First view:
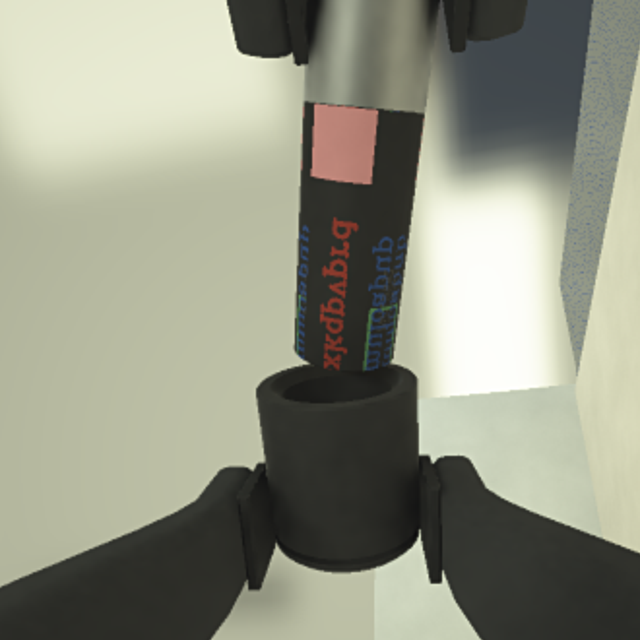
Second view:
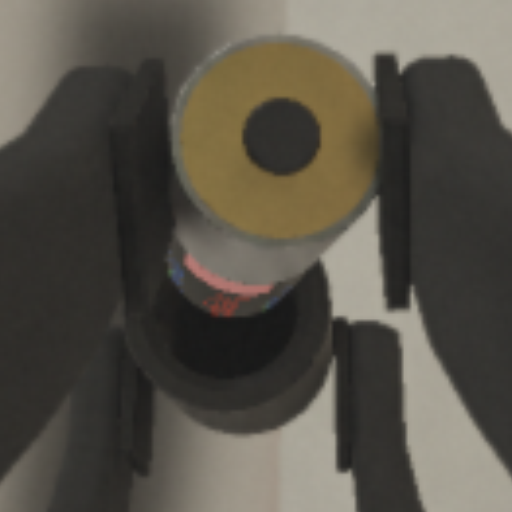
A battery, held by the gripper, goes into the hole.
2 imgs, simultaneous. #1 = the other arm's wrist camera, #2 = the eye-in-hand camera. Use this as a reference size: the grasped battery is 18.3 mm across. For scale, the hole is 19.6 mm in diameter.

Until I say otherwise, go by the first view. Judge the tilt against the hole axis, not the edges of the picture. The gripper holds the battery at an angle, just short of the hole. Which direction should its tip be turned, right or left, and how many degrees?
Right, 8 degrees
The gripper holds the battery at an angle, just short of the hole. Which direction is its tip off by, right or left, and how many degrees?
Left, 8 degrees
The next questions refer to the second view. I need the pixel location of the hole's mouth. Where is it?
[226, 303]
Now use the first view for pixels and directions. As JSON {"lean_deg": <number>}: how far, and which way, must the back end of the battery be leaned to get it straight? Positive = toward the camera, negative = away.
{"lean_deg": -7}
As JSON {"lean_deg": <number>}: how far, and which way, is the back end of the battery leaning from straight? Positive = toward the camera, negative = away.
{"lean_deg": 7}
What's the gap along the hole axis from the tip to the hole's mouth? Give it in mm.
3.2 mm
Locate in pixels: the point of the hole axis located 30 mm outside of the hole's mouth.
[322, 193]
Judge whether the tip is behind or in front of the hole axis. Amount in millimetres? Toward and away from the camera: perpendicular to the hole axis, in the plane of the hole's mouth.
6.6 mm behind
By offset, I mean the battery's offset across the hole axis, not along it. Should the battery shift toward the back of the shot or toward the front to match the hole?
Toward the front
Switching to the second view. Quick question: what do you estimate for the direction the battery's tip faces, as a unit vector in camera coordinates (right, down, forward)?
[-0.11, 0.26, 0.96]
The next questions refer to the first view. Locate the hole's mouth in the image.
[336, 381]
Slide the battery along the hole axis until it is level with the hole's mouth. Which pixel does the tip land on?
[345, 369]
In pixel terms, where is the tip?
[343, 353]
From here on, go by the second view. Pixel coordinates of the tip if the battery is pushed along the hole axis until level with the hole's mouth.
[236, 254]
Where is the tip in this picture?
[233, 248]
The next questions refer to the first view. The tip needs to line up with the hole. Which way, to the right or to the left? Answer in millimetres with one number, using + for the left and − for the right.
+1.7
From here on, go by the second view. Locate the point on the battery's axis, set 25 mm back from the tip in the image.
[246, 218]
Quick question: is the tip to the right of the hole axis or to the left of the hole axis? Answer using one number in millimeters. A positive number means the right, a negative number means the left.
+1.2
